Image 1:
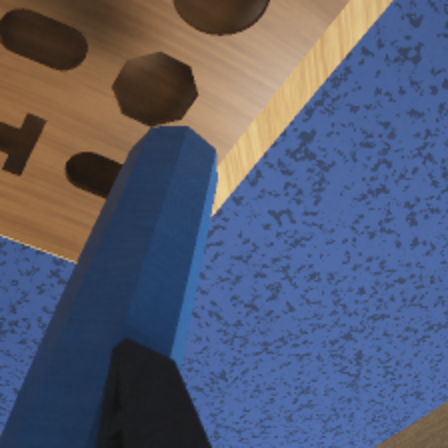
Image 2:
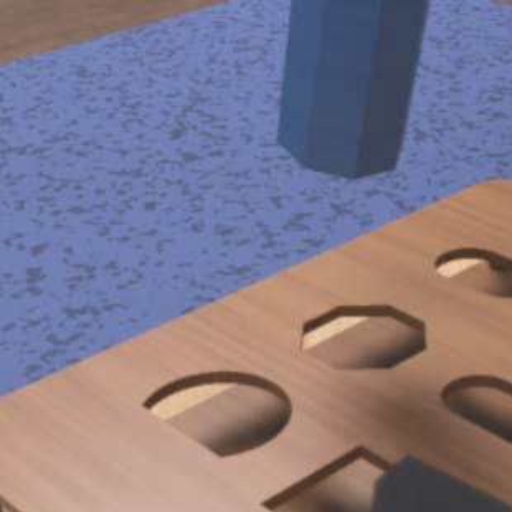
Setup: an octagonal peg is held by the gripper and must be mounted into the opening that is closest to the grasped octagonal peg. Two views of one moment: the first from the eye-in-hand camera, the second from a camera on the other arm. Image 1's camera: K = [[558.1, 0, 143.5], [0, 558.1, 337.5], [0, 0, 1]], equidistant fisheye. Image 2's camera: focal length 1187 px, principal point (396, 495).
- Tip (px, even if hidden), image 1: (174, 163)
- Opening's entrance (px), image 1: (155, 90)
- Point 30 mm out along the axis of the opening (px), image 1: (157, 138)
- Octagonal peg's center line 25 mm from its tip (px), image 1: (157, 215)
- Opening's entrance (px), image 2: (363, 336)
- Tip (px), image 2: (340, 145)
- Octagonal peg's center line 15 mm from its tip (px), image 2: (351, 70)
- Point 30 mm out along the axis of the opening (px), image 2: (360, 198)
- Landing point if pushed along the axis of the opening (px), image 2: (346, 327)
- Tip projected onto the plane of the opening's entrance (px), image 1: (169, 97)
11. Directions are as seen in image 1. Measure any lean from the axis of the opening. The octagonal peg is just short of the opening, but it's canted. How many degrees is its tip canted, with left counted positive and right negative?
-11.2°
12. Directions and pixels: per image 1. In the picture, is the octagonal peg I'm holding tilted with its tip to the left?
No
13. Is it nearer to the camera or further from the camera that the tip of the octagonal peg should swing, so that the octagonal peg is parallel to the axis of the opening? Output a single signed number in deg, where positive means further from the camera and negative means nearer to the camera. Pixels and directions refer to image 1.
-5.7
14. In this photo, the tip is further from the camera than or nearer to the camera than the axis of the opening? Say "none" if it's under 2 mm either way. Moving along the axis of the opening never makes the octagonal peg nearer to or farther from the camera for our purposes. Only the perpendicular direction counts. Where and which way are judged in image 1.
Further
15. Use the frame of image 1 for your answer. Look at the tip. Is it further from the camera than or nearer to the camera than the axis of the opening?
Further
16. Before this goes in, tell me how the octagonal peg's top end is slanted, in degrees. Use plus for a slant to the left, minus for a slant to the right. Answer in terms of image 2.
-9.4°
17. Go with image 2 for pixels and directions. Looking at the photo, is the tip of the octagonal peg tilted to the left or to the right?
To the left.
